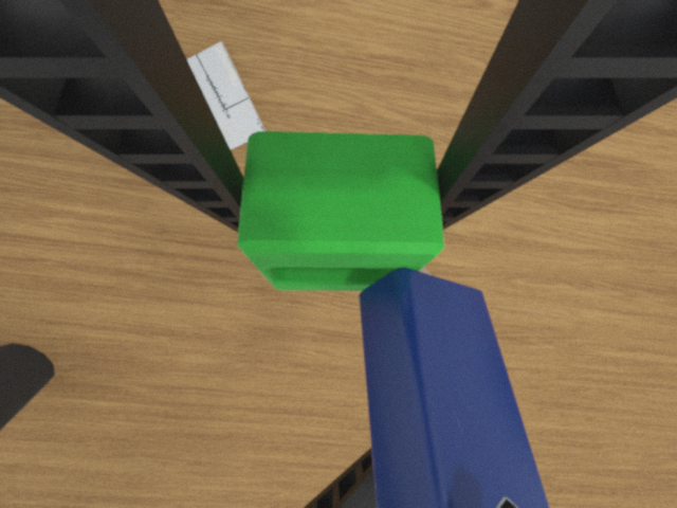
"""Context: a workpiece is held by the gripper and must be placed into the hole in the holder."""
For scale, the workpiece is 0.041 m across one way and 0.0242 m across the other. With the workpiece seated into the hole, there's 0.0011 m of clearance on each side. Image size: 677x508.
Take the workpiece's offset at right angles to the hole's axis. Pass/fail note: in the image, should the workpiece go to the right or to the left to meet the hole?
To the left

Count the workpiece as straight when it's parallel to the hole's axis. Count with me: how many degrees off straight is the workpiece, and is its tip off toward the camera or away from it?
14.6 degrees, away from the camera.

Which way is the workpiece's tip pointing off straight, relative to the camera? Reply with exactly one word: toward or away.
away

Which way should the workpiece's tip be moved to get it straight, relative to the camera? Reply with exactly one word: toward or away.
toward

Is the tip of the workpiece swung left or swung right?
It's swung left.

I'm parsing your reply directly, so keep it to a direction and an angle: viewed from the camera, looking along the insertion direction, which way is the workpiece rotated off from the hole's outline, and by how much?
clockwise 30.0°

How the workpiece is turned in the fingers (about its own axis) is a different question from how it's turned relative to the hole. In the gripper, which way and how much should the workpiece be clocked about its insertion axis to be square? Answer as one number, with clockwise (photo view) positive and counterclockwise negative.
-30.8°

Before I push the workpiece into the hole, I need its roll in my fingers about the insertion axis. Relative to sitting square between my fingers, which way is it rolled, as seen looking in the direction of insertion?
Clockwise

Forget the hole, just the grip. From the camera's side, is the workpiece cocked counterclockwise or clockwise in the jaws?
clockwise

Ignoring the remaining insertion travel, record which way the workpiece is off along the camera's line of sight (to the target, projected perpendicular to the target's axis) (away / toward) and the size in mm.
Away, 6.2 mm

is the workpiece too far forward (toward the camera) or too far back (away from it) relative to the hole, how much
too far back, 6.2 mm
